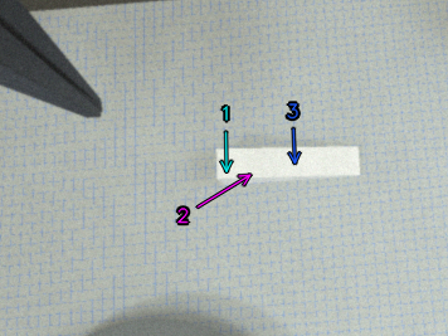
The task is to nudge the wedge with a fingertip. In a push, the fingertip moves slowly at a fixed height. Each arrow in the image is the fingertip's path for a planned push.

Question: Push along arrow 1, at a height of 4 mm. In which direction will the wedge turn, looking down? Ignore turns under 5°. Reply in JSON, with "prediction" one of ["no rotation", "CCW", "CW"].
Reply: {"prediction": "CCW"}
